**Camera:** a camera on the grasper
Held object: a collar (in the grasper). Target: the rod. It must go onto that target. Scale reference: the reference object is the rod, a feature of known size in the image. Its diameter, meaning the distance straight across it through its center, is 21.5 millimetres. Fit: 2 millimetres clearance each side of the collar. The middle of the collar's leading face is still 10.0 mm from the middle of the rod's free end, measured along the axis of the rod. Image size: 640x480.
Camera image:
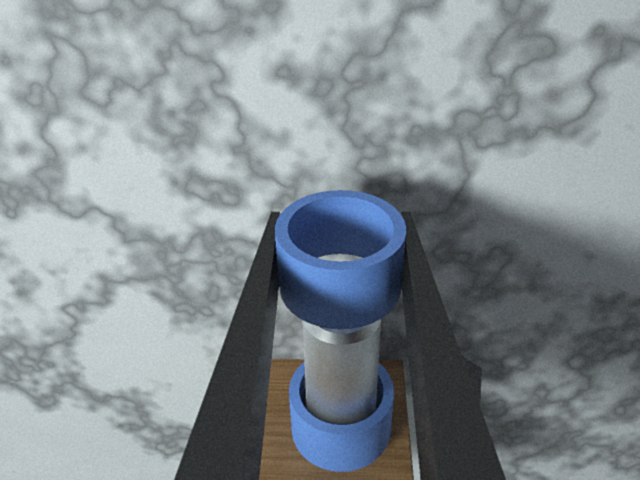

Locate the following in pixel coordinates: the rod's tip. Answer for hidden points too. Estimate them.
(341, 309)
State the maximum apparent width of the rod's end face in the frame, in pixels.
64
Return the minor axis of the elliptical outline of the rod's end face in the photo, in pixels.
45
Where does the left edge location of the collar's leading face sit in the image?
(279, 285)
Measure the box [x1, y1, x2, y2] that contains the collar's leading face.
[279, 247, 401, 329]
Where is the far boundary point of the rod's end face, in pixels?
(341, 288)
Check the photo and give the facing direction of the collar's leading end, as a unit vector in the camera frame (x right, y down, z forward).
[0.02, 0.79, 0.61]
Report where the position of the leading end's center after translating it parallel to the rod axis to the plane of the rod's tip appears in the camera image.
(340, 313)
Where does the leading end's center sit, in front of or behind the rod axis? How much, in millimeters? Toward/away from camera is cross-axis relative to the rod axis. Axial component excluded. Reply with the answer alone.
1.3 mm in front
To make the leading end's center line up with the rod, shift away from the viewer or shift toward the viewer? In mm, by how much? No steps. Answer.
1.3 mm away
